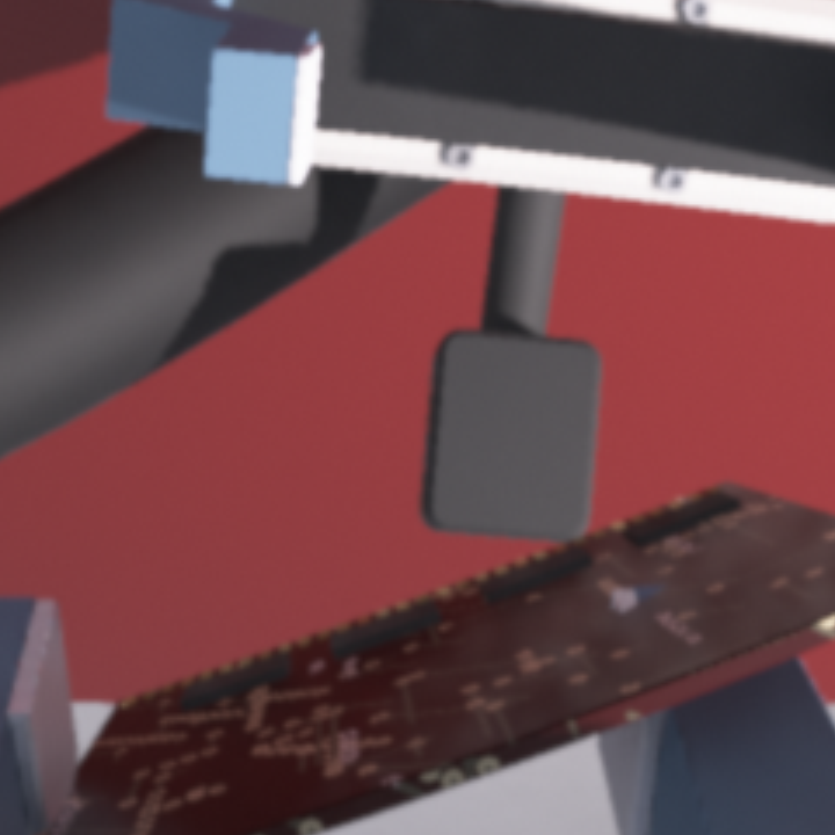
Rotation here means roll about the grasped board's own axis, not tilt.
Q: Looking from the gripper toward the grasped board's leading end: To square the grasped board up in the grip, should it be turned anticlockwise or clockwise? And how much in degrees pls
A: clockwise, 18.9°
